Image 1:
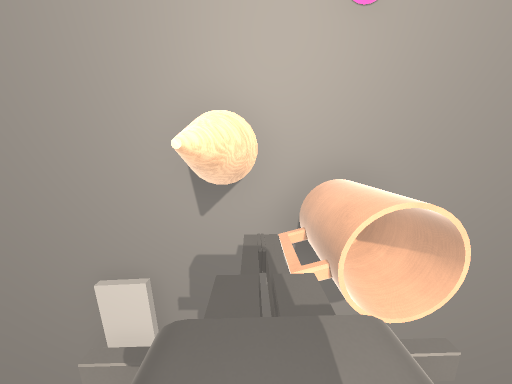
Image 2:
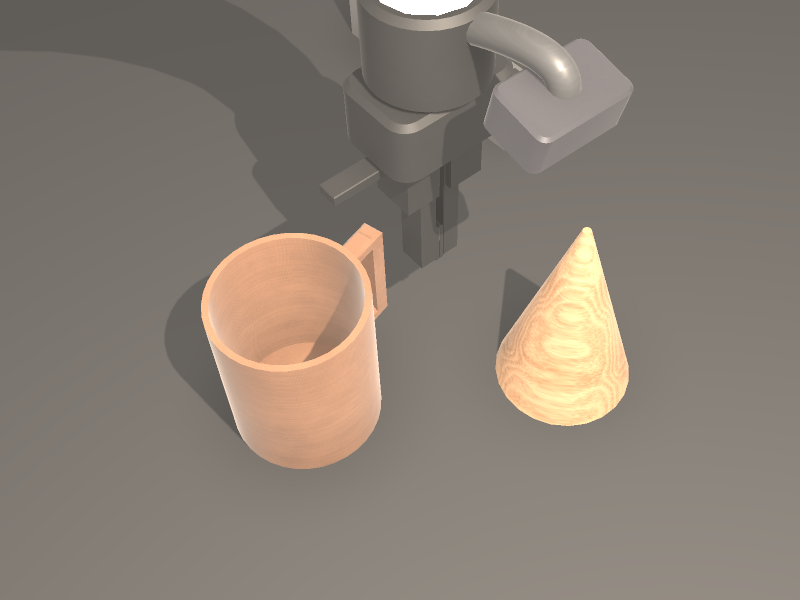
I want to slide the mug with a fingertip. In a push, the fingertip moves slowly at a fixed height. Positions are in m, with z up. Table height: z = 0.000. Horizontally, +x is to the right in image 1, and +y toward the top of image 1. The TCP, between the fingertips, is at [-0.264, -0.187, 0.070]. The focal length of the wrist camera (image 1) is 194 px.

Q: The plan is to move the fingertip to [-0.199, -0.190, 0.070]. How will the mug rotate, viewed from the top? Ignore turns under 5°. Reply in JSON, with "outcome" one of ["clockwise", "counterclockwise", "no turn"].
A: {"outcome": "no turn"}

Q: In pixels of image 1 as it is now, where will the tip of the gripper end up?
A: [342, 245]

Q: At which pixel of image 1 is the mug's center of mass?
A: [349, 232]

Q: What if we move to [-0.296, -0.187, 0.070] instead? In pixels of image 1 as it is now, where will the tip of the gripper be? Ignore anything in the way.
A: [218, 243]

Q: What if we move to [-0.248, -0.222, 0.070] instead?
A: [279, 282]

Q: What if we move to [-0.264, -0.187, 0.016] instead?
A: [258, 219]
